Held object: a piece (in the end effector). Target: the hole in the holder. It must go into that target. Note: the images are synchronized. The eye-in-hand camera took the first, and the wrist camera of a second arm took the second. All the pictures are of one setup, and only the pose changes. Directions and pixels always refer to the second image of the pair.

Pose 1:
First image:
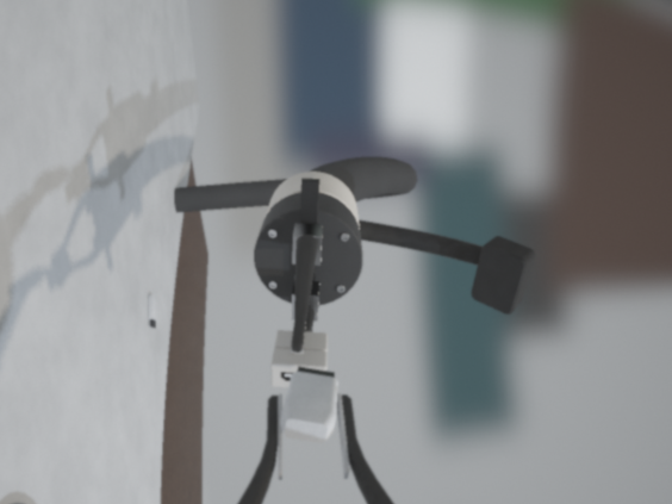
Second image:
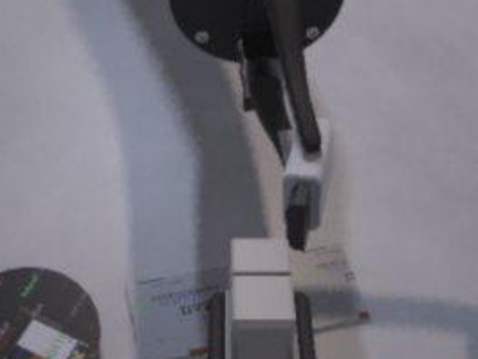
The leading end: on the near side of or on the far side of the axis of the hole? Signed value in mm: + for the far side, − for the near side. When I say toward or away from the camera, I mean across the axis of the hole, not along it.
-5.8
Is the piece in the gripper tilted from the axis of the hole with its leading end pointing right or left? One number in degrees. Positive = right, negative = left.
-14.4
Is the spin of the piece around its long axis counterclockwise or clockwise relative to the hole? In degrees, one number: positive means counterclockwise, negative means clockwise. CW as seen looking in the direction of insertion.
-4.7
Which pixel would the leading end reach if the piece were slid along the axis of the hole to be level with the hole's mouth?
[297, 250]

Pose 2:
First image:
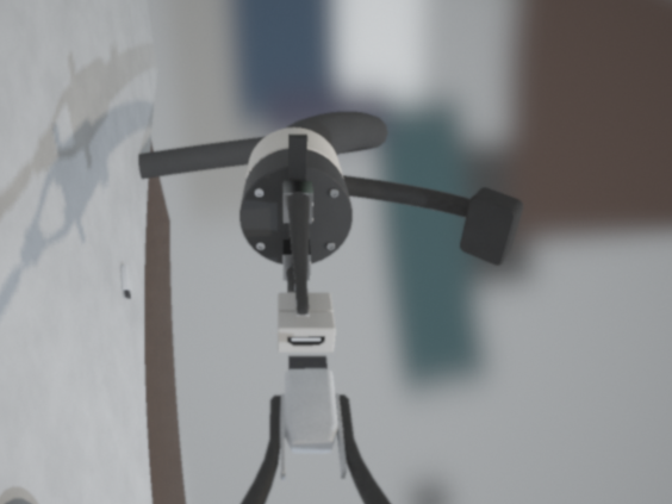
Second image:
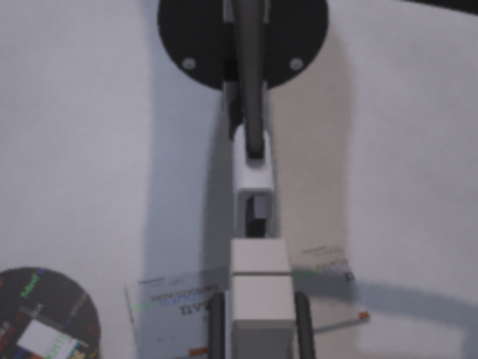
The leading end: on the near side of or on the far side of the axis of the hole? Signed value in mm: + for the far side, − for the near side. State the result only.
0.0
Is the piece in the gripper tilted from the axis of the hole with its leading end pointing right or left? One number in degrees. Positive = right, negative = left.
0.0
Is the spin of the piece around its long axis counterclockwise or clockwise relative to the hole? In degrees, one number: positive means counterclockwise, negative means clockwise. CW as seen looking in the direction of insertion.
0.0
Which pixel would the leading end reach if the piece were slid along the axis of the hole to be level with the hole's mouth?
[257, 271]

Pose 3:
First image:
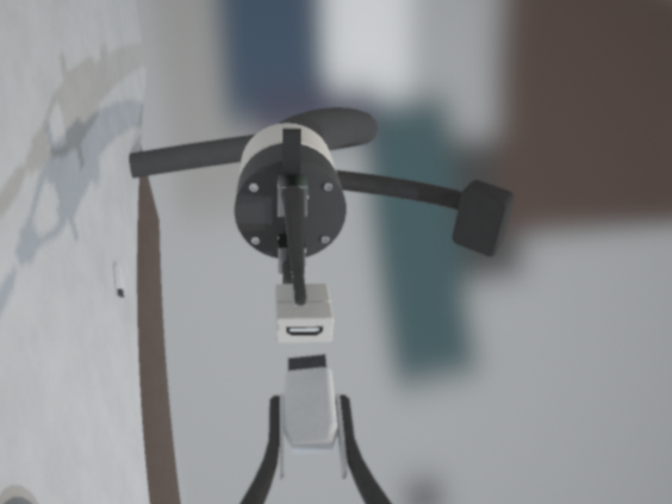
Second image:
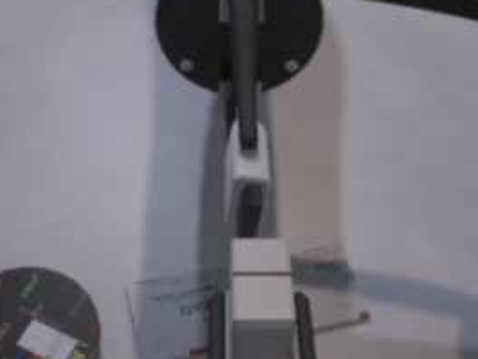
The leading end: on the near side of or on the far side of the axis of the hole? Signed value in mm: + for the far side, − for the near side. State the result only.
-0.3
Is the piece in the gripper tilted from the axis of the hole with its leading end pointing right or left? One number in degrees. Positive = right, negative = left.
-0.1
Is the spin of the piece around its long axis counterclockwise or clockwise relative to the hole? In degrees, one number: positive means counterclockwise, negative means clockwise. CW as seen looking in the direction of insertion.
8.2
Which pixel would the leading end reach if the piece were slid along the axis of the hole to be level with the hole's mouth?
[250, 270]
